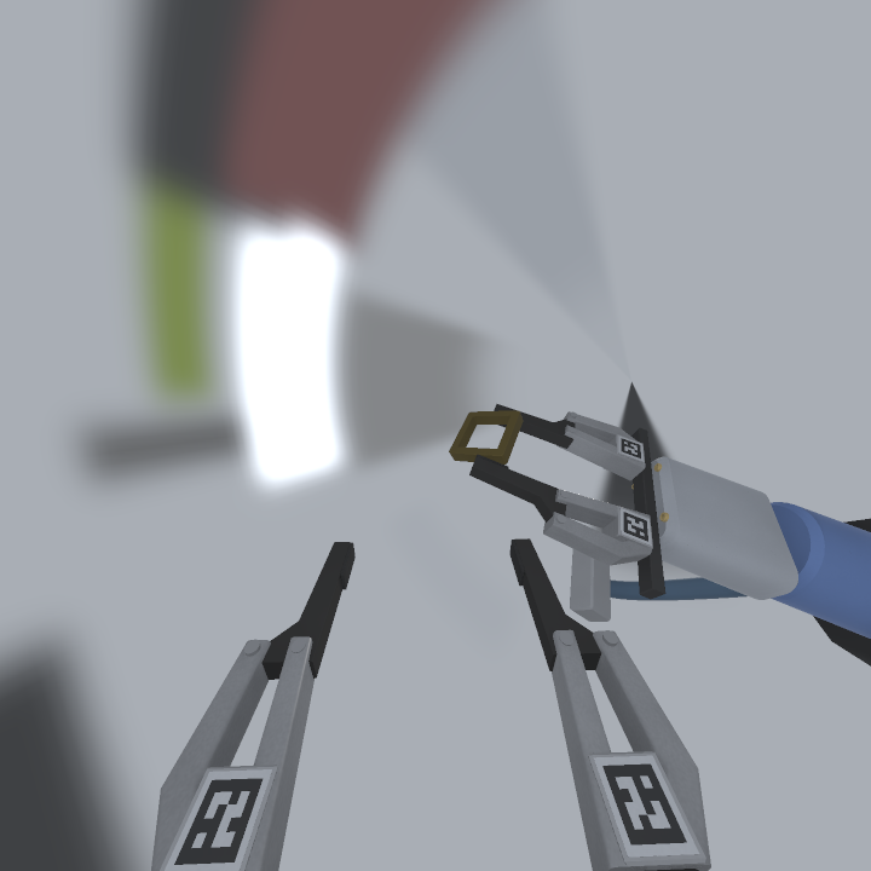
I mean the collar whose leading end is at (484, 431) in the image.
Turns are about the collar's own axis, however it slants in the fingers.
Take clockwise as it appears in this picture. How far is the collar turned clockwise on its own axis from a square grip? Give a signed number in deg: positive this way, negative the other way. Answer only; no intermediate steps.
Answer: +6
